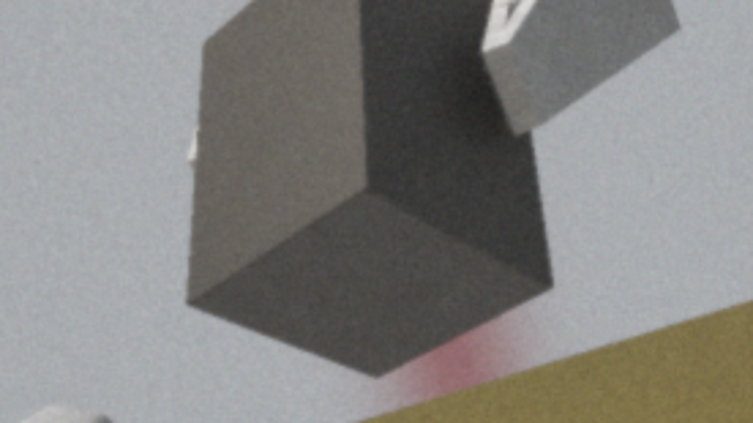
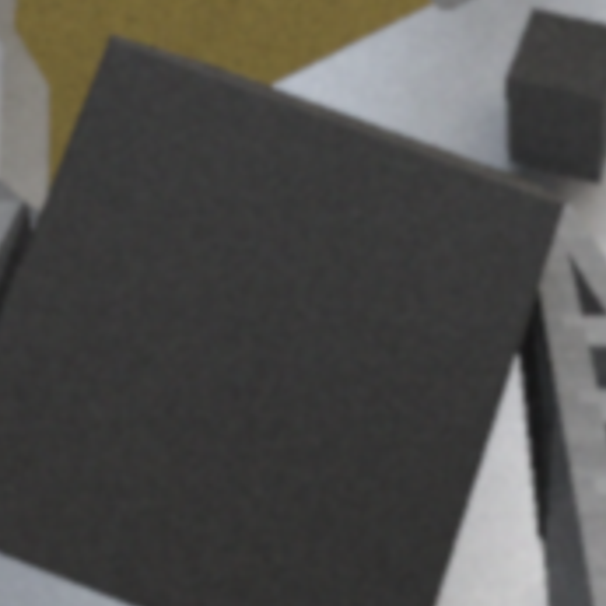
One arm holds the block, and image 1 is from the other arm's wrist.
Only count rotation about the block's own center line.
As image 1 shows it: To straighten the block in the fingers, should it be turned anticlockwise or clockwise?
clockwise
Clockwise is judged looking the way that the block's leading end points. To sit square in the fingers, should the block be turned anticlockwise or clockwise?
anticlockwise
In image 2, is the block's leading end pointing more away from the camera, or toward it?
away
